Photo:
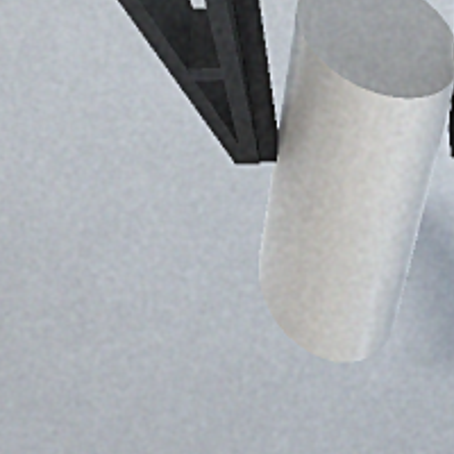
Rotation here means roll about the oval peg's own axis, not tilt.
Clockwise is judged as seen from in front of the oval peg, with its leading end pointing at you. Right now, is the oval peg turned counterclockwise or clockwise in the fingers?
clockwise
